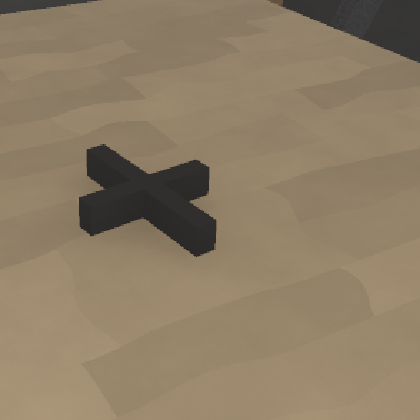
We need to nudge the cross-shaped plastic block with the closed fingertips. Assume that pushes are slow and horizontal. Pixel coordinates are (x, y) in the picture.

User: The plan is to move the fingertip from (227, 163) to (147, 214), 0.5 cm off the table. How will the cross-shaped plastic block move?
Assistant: It slides, and turns clockwise by about 25° (seen from above).
